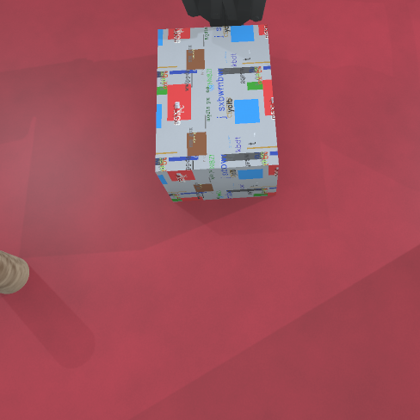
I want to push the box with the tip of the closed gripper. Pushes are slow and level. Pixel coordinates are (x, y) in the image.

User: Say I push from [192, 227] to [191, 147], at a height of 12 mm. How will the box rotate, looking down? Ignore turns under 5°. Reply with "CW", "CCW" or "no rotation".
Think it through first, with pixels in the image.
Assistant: In the image, it goes mostly up.
The center of mass is at [218, 115]. Projected to the push's height, it's at [220, 126].
The push's line passes left of the center of mass.
Pushing up, left of the center of mass, turns it clockwise.
Answer: CW
